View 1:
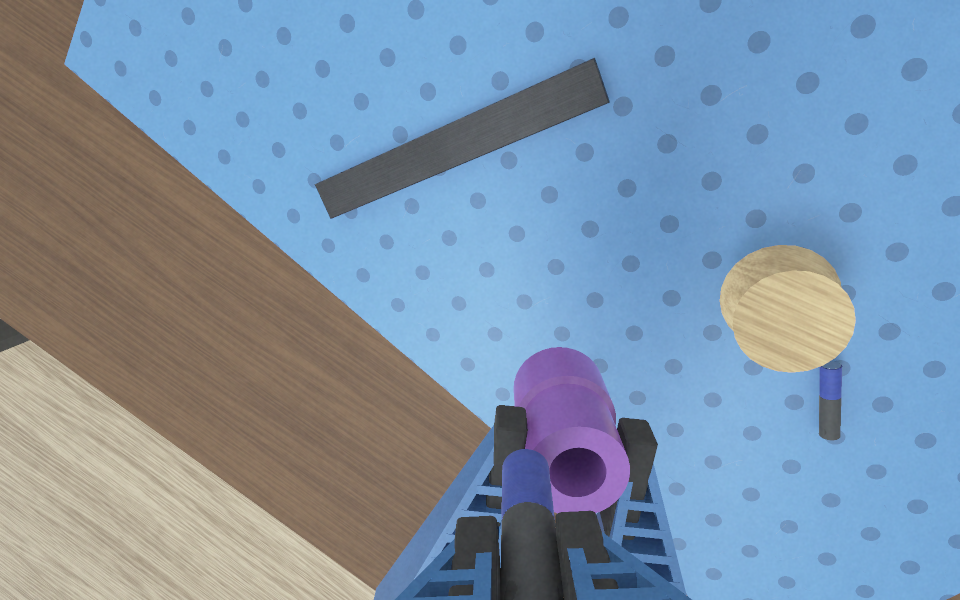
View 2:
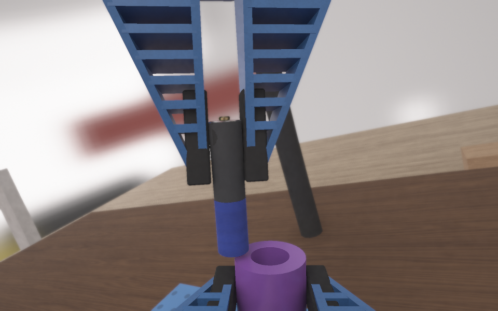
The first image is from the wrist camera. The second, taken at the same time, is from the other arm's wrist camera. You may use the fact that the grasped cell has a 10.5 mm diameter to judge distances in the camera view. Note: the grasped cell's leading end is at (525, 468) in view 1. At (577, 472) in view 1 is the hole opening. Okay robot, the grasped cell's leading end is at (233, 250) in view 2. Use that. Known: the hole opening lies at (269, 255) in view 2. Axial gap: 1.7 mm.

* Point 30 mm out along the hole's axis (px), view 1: (600, 570)
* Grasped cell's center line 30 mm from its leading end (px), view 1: (530, 568)
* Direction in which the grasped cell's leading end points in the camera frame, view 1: [0.05, -0.31, 0.95]
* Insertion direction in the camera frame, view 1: [0.03, -0.29, 0.96]
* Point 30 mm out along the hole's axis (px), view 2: (267, 167)
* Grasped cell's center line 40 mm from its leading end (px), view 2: (225, 133)
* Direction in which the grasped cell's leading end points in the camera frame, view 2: [0.06, 0.99, 0.15]
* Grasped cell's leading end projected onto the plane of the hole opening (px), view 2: (233, 255)
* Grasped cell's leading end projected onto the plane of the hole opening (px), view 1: (525, 464)
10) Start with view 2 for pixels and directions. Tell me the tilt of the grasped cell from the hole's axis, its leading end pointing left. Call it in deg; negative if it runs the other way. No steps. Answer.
-1.2
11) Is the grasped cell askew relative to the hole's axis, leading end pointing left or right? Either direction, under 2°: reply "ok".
ok
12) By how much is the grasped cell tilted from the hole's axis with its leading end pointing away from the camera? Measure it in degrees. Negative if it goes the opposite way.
1.1
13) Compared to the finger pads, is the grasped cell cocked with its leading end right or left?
Right
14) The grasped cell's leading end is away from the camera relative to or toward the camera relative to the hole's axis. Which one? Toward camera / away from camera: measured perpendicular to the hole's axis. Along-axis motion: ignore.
Away
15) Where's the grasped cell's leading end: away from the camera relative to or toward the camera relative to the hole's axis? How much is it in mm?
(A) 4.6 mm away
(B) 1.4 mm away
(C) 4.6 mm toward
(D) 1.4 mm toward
B
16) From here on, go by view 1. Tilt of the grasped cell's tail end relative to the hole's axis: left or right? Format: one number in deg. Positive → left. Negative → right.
1.4
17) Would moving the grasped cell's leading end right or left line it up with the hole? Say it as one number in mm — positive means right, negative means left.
11.5
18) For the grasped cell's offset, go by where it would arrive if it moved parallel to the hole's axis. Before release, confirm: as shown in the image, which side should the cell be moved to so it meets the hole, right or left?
Right
